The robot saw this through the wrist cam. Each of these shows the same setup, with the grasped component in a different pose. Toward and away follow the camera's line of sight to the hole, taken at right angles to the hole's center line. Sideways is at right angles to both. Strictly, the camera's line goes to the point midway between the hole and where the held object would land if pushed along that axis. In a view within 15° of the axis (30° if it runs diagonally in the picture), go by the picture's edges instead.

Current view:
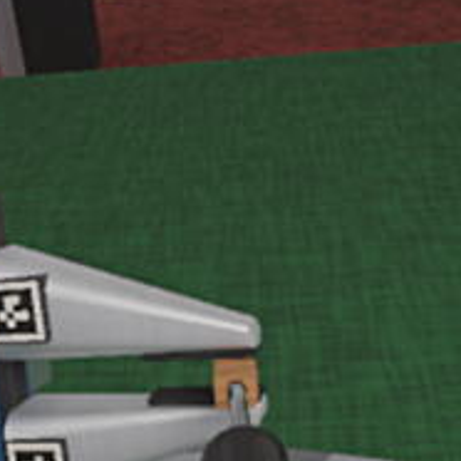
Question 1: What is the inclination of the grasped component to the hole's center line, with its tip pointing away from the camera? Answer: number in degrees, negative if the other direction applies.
-2

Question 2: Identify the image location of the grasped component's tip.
(236, 392)

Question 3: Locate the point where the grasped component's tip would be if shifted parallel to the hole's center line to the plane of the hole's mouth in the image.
(235, 379)

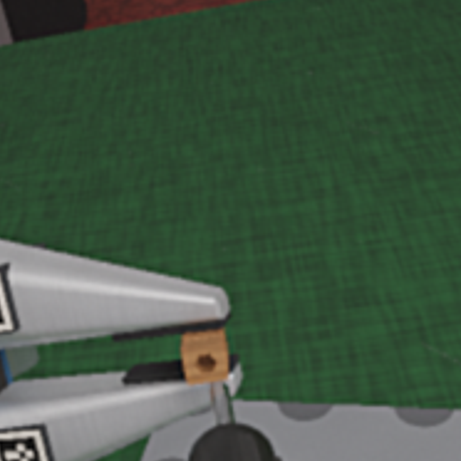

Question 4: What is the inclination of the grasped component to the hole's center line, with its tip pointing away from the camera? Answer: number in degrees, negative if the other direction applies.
0

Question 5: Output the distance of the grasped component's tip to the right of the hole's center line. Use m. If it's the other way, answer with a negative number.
0.0032

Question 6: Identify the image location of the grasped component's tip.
(219, 388)

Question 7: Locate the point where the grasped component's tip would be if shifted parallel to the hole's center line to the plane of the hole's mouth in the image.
(218, 372)

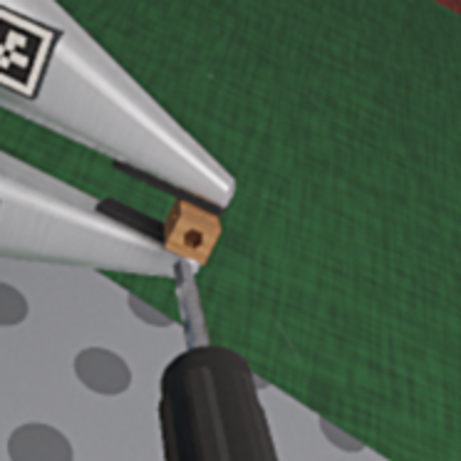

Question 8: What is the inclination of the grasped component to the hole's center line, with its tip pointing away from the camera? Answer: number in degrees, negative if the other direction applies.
-11

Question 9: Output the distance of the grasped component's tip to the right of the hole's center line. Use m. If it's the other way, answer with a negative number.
-0.0029

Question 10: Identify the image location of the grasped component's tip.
(182, 267)

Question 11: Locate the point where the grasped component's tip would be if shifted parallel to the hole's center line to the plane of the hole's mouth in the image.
(179, 235)

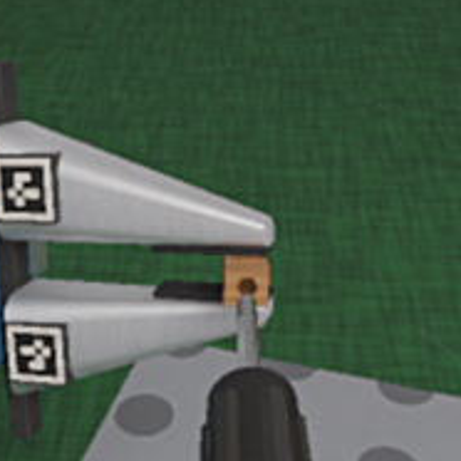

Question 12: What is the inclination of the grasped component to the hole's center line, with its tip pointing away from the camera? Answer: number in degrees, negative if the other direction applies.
-10

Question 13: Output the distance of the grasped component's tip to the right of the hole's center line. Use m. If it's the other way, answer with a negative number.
-0.0005

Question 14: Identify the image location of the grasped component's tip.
(246, 301)

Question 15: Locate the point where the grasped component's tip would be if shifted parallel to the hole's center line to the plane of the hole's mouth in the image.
(243, 282)

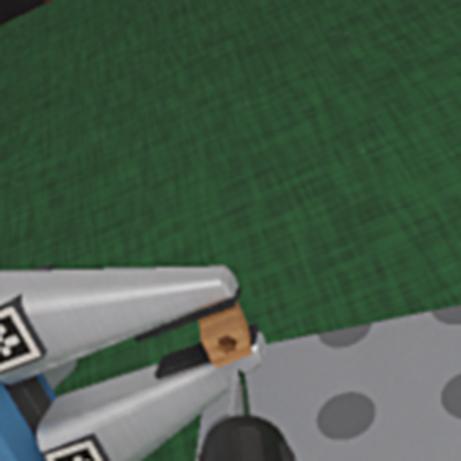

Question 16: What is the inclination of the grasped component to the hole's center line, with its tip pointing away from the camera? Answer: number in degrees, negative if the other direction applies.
3

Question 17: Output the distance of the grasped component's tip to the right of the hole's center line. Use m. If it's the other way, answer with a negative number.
0.0012

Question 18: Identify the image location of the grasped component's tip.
(236, 376)

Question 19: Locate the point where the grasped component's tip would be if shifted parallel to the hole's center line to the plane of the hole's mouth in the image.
(231, 344)

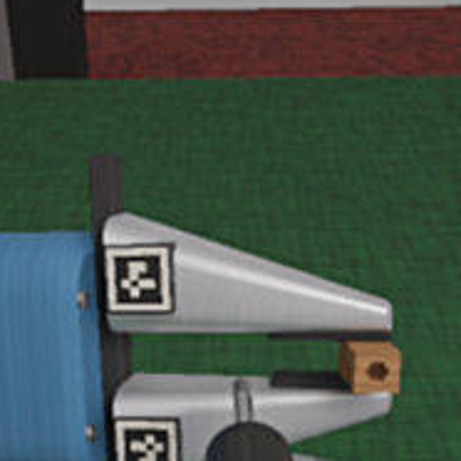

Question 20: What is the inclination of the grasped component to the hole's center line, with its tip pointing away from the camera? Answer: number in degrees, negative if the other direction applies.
-4

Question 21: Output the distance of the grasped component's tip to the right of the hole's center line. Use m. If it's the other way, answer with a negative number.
-0.0287

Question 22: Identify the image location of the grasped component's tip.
(241, 385)

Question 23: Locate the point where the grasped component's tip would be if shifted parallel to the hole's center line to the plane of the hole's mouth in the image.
(240, 384)

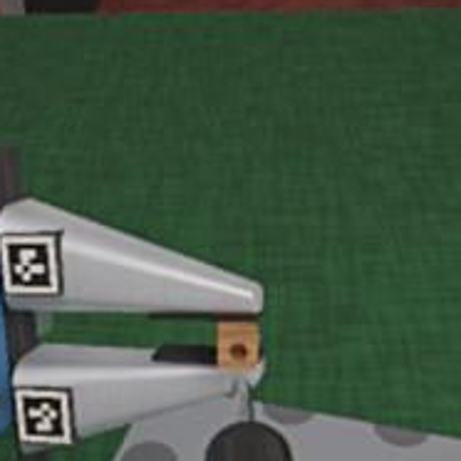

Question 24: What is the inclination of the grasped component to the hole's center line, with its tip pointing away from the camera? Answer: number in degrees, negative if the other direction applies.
0

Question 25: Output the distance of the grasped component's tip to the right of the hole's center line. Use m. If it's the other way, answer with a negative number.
0.0000

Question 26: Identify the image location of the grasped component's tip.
(241, 385)

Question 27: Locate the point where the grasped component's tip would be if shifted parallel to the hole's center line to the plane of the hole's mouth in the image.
(238, 352)
